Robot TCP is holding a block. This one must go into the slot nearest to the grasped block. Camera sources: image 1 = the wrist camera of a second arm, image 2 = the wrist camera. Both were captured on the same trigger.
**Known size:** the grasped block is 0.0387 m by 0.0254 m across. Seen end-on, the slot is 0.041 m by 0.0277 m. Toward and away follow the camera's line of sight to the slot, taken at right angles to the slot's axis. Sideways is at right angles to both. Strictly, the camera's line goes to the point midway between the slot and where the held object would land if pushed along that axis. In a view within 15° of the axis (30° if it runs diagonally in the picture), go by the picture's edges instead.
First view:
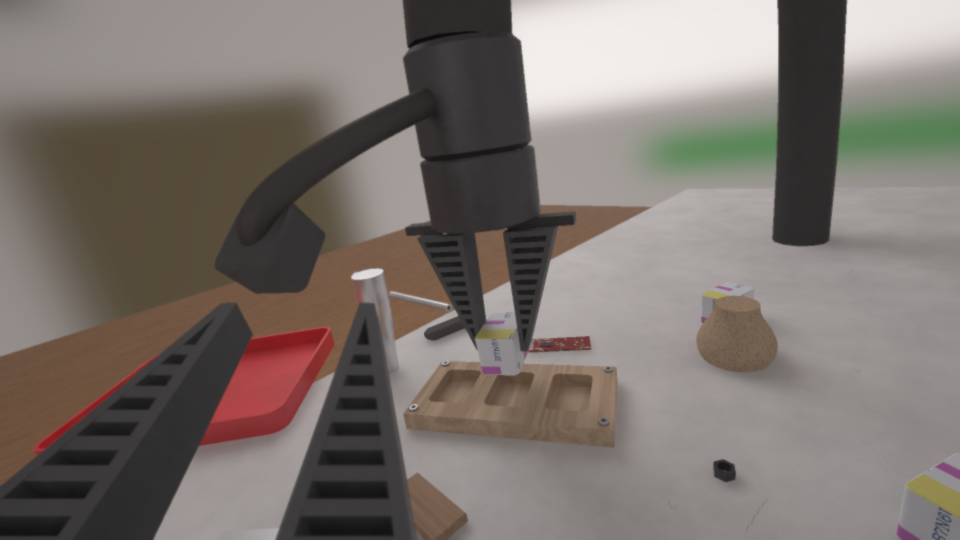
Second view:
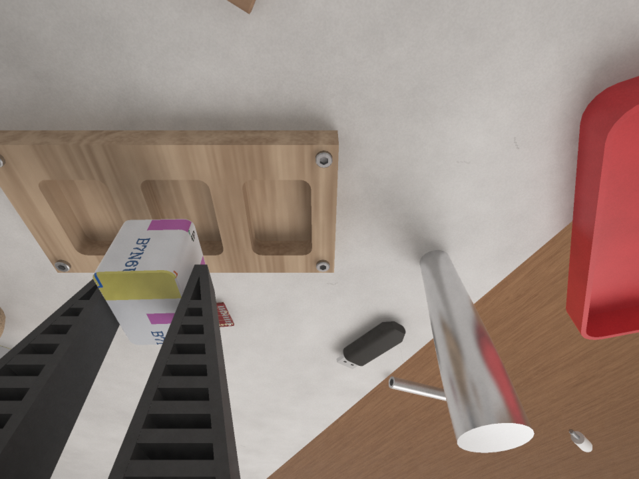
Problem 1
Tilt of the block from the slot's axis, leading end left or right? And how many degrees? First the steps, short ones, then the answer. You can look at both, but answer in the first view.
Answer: Leading end at (507, 359)
20 mm back along its center line: (502, 333)
If it were straight, that would be at (503, 333)
The difference has a component of 1.0 px left
At about 1.5 px/mm, that's 1.0 / 1.5 = 0.7 mm
Its back end leans asin(0.7 / 20) = 2° that way, so its leading end points right
Final answer: 2° right

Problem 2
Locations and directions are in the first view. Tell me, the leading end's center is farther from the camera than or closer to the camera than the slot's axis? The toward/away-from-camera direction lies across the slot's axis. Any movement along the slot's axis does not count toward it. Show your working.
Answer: The first view: leading end at (507, 359), slot at (510, 388)
The second view: leading end at (171, 257), slot at (184, 220)
Let g be the gap along the axis, d the offset away from the first view's camera, and s the offset to the right in the first view
s ≈ 0.7 mm
In the first view it looks 18.6 mm out along the axis: 0.84 g + 0.55 d = 18.6
In the second view it looks 1.0 mm across the axis (right is positive): 0.76 d - 0.65 s = 1.0
Solving: g = 20.9 mm, d = 1.9 mm
Final answer: Farther

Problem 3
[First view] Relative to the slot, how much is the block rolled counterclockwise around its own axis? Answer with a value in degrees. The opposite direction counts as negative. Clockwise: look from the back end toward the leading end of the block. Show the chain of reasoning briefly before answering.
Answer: Across its leading end, its midline runs from (490, 359) to (524, 359)
Matched to the slot, that would run from (490, 359) to (524, 359)
So it's rolled about 0°
Final answer: 0

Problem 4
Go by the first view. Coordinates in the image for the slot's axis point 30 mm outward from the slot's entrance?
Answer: (504, 349)

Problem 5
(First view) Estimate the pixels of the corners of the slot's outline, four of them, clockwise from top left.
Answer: (499, 371), (535, 372), (523, 407), (482, 404)

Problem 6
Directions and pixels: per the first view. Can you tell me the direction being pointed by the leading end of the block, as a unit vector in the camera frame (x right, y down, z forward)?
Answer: [0.17, 0.94, 0.30]

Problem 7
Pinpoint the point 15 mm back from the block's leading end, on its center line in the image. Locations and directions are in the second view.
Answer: (160, 286)

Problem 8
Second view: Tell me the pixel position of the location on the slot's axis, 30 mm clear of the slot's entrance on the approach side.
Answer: (162, 270)

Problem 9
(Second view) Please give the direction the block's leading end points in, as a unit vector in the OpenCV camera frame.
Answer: [-0.04, -0.65, 0.76]

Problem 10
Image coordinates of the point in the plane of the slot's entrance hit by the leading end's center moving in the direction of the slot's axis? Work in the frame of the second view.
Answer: (186, 224)

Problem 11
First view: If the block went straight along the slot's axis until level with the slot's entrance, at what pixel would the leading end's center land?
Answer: (511, 386)
